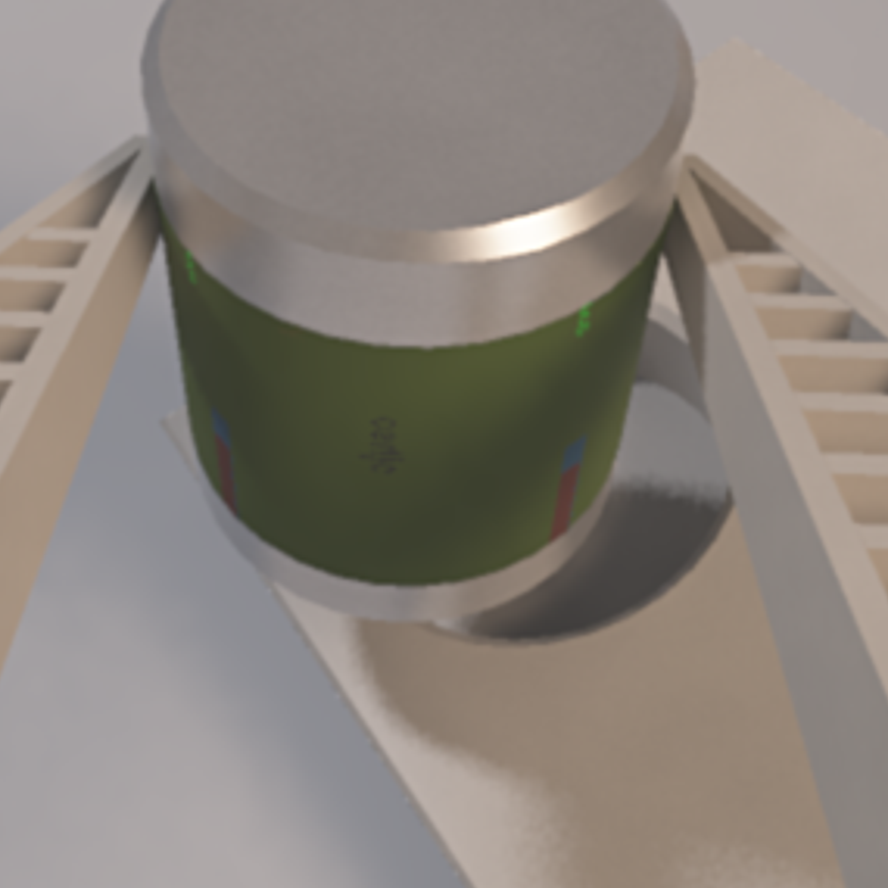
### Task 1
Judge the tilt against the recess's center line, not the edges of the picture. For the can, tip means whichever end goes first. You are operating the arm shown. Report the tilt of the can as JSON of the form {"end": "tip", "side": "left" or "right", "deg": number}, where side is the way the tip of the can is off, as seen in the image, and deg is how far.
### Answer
{"end": "tip", "side": "left", "deg": 15}
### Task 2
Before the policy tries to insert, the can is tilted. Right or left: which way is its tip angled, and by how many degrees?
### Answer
Left, 15 degrees
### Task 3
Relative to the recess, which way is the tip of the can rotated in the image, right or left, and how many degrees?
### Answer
Left, 15 degrees
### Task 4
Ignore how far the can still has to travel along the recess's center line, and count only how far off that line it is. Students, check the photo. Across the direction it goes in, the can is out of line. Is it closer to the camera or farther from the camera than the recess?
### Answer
Closer
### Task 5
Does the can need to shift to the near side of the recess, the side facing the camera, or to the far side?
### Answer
far
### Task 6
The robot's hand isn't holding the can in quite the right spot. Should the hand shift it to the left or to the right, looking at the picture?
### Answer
It should shift it to the right.
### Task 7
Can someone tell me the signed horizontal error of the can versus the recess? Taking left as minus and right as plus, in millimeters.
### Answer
-15.3 mm
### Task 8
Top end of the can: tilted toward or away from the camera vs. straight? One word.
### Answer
toward
